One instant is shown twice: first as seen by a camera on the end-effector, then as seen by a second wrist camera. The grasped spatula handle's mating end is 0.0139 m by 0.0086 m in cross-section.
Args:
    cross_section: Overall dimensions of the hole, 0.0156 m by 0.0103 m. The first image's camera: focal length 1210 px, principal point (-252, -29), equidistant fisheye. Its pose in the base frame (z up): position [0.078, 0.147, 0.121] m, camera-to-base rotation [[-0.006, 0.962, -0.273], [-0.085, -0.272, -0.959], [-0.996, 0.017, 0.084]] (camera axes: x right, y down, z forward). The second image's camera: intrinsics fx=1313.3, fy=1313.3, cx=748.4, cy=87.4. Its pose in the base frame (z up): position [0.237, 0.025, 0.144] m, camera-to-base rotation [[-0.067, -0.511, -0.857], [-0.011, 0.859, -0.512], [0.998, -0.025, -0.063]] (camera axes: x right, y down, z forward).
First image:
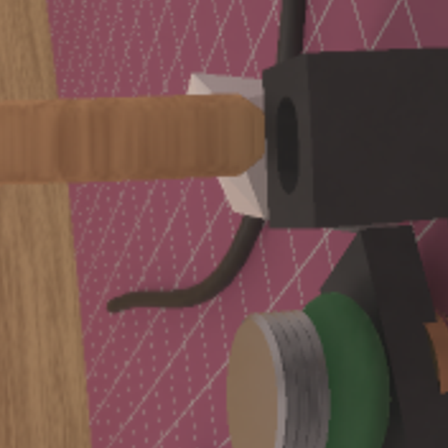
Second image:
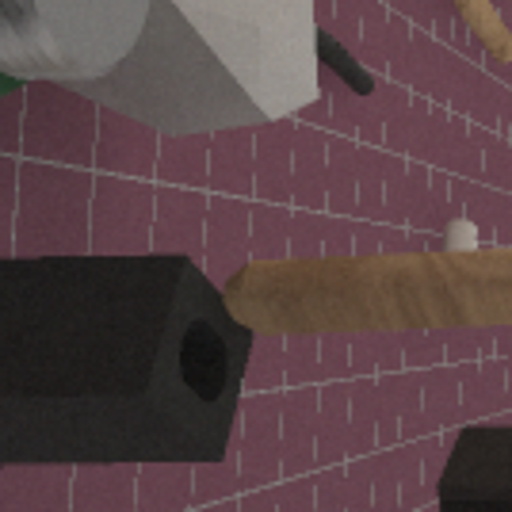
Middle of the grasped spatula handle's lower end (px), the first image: (260, 133)
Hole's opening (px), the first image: (287, 145)
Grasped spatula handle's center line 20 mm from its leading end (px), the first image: (147, 138)
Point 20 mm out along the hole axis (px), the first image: (169, 150)
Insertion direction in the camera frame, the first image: [1.00, -0.02, -0.08]
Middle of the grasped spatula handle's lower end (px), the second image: (234, 299)
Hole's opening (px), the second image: (204, 360)
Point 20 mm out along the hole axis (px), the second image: (337, 359)
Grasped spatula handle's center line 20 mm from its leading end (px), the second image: (361, 293)
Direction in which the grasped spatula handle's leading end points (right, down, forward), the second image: [-1.00, 0.05, 0.04]
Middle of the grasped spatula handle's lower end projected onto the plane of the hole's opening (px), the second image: (230, 299)
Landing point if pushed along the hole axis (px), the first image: (263, 133)
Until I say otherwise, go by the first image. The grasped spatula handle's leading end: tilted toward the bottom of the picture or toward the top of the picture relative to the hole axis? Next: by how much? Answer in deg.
0 deg
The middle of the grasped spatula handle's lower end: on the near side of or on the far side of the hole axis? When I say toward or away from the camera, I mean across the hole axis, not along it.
Far side
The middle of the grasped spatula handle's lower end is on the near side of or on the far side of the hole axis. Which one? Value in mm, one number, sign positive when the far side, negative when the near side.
11
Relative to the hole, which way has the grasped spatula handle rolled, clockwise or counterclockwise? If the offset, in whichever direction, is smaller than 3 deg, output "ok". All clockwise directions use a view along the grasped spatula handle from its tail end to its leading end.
Clockwise
